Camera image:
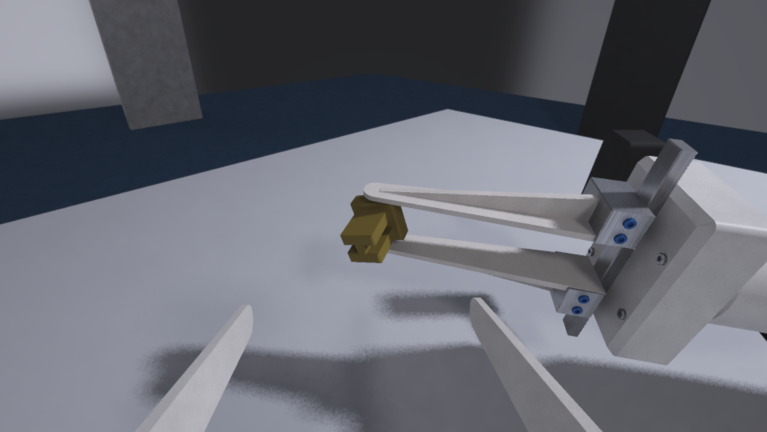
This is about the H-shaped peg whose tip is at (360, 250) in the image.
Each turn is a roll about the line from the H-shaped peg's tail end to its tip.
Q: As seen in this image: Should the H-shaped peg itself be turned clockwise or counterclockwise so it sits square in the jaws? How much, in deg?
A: 20° clockwise
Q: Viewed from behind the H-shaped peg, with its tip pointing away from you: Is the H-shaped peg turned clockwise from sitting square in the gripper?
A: Yes
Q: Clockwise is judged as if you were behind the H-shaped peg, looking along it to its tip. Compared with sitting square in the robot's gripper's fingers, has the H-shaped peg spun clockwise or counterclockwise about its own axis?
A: Clockwise
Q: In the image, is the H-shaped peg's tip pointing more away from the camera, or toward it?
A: Toward
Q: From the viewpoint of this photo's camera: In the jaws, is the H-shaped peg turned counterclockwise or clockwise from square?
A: Counterclockwise
